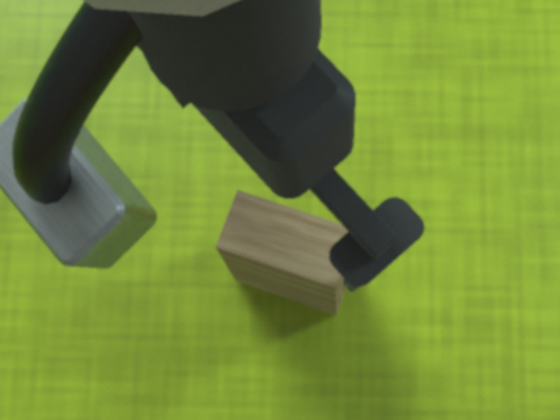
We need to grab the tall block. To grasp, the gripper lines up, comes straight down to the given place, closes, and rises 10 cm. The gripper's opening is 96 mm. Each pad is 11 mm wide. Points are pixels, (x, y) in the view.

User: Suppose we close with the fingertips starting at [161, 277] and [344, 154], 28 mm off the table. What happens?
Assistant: It slips out as the fingers close.
